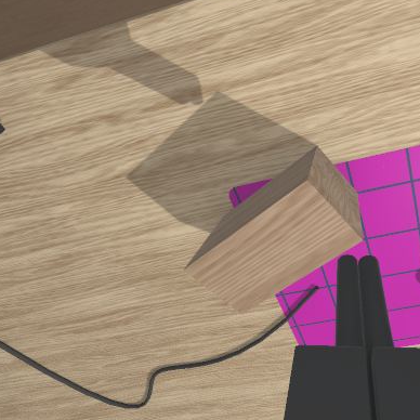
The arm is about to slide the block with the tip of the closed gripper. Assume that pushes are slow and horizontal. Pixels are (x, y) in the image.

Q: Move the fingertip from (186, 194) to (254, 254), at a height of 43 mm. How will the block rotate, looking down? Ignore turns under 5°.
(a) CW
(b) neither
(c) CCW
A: c
